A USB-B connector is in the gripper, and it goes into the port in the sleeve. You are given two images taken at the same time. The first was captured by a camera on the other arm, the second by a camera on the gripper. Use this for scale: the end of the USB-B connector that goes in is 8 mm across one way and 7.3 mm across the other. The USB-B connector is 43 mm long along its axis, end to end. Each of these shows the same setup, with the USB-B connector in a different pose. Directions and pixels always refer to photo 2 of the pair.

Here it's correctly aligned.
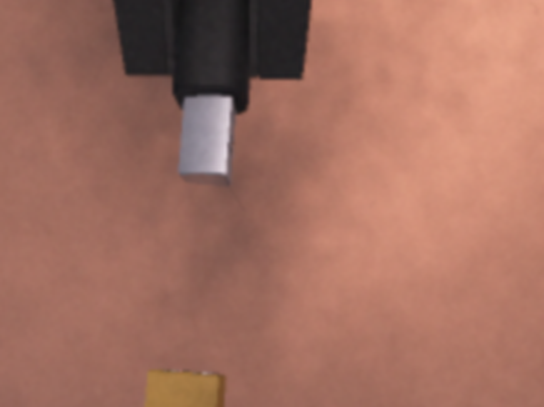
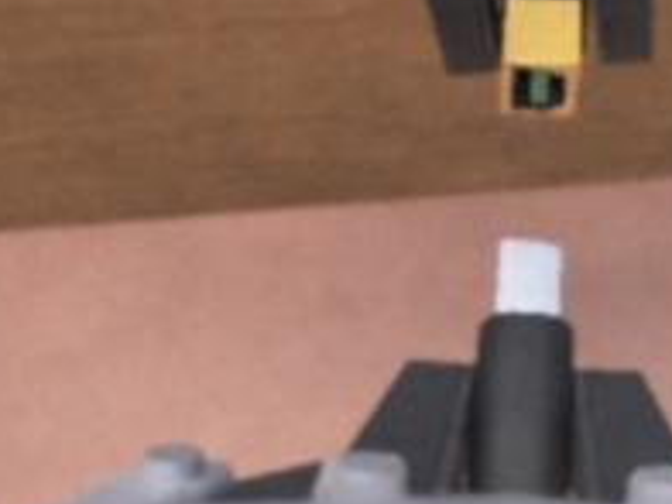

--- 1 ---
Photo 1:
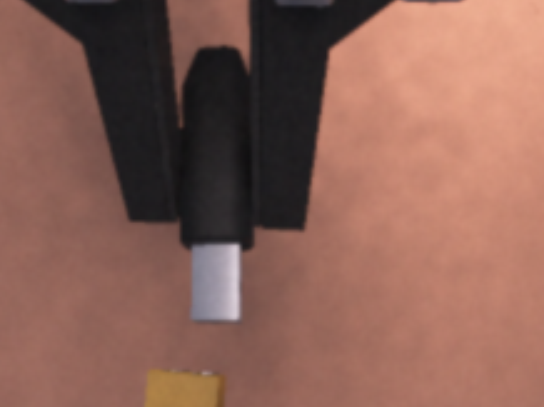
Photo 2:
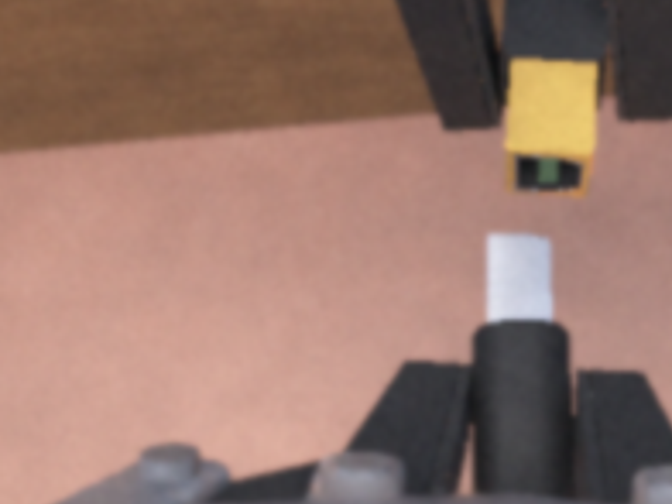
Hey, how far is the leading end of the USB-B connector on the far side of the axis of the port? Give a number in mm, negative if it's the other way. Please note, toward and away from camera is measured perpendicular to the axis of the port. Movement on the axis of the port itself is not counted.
+4.5

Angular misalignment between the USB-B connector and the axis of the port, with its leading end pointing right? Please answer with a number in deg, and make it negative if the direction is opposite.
-4

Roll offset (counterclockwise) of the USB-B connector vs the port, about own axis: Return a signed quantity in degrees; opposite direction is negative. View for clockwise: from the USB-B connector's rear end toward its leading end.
0

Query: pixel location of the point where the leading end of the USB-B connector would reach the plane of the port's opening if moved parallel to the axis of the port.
(522, 190)

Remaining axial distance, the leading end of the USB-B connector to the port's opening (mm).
8.0 mm

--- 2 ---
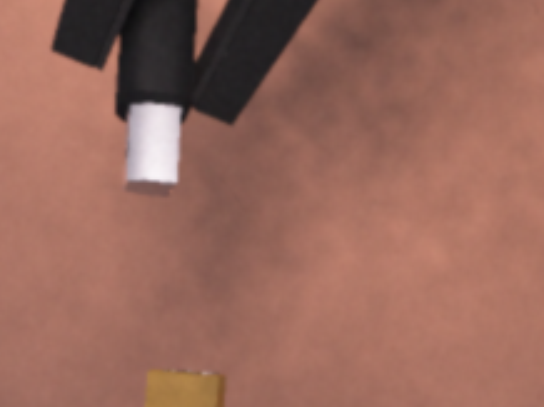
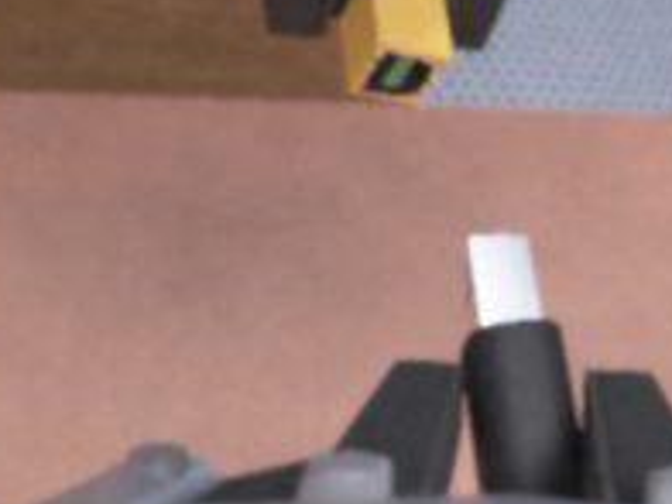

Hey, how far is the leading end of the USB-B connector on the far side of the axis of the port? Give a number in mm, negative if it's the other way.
+1.2

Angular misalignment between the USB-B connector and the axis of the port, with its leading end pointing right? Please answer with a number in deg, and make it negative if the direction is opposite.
0

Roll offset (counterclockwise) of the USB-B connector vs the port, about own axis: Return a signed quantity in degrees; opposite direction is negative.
+19

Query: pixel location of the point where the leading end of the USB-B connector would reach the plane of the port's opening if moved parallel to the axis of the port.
(463, 72)

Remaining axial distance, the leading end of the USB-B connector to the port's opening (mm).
27.2 mm

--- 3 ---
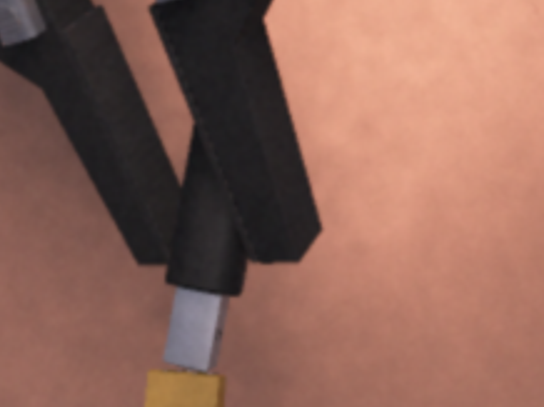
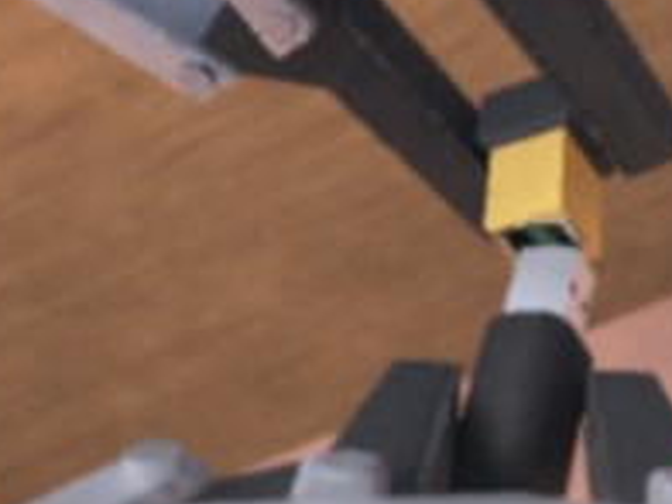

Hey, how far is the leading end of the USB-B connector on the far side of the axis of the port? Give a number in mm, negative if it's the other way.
+3.0

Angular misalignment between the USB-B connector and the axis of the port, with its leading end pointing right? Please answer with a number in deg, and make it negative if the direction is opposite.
+9

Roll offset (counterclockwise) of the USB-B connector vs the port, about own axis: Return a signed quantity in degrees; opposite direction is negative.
-4

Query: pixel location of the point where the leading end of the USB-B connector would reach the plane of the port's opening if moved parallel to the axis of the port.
(560, 259)

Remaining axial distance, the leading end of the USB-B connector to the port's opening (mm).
1.0 mm

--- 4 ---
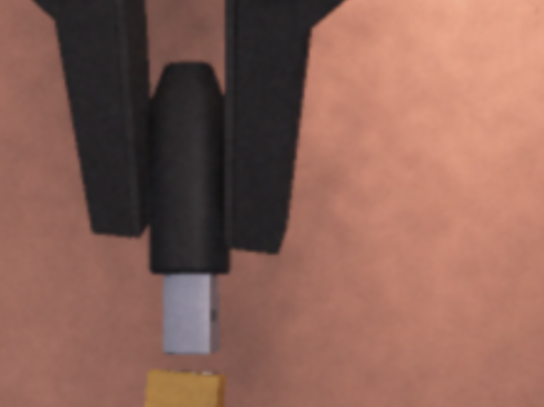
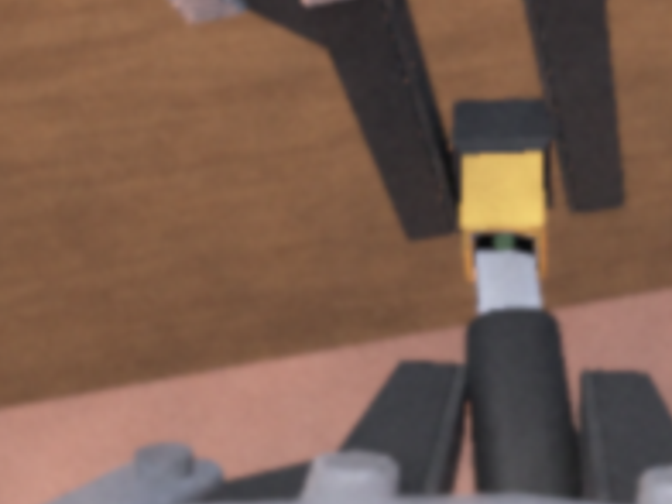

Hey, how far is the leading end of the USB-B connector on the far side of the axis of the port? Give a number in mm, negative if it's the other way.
+0.1

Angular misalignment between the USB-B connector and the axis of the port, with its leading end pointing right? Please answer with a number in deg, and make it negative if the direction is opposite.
-4

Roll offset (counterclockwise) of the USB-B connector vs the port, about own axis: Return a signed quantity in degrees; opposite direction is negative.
-4

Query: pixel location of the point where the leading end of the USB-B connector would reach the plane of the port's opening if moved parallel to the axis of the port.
(504, 255)

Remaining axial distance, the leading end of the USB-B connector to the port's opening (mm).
2.9 mm

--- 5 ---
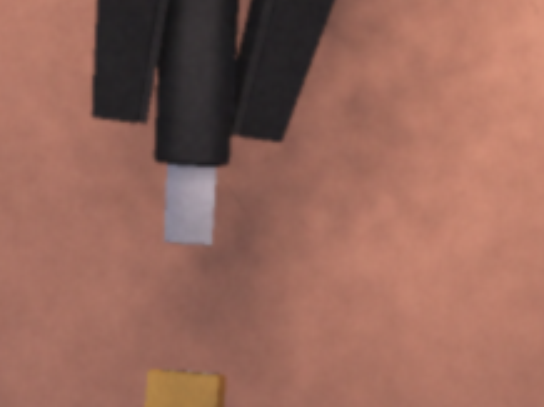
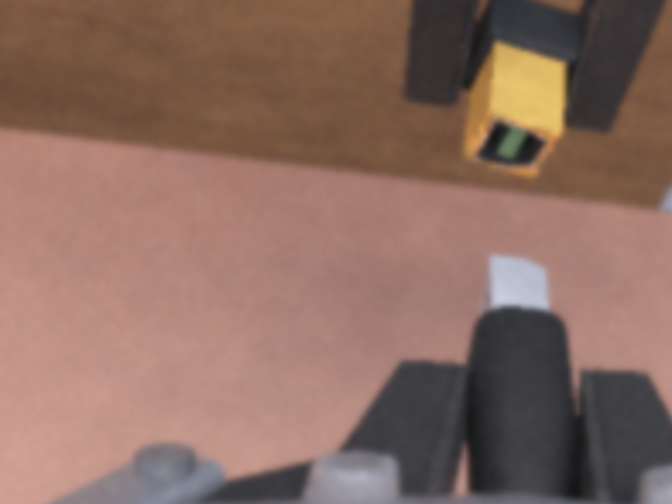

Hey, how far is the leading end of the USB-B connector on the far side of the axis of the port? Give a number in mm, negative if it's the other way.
+2.8

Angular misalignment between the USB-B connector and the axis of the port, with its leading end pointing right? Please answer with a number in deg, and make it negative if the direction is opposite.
-4

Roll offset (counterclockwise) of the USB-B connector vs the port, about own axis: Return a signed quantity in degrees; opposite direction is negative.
+10

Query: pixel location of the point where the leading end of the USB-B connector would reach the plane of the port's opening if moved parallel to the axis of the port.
(521, 160)

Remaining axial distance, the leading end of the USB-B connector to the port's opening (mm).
20.4 mm
